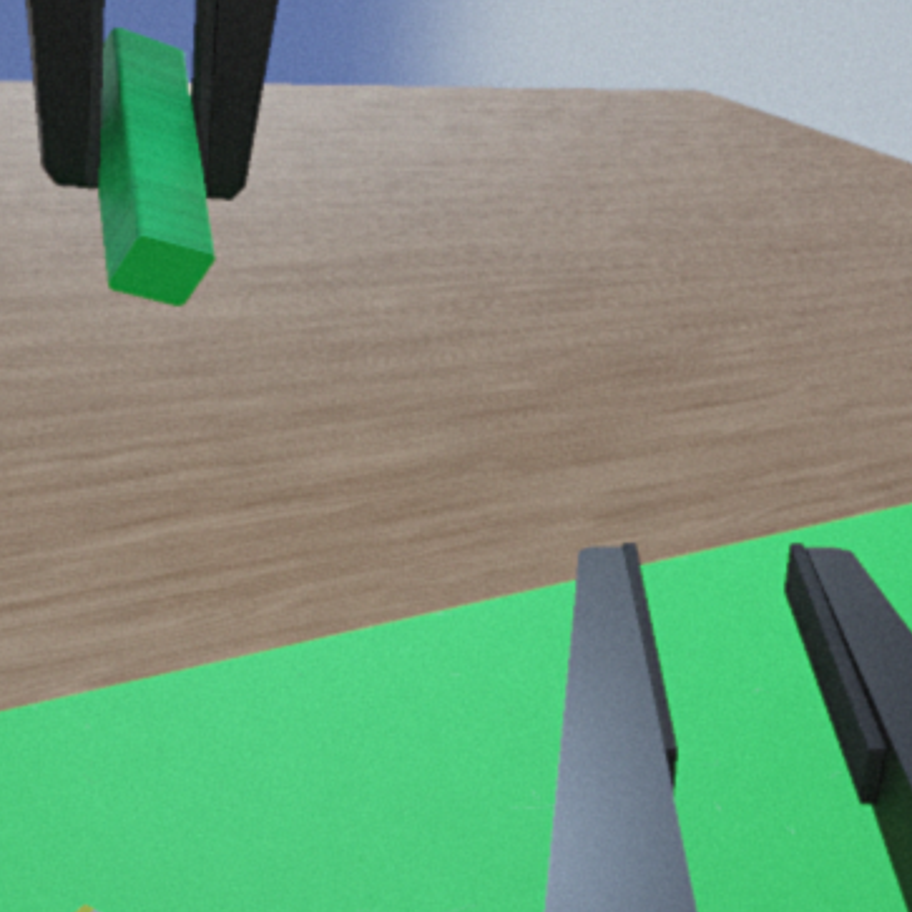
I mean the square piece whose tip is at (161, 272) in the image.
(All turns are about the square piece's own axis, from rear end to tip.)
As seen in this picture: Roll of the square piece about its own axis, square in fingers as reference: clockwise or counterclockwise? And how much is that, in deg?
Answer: 16° clockwise
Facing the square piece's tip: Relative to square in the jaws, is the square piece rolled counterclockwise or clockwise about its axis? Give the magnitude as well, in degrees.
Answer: 16° clockwise
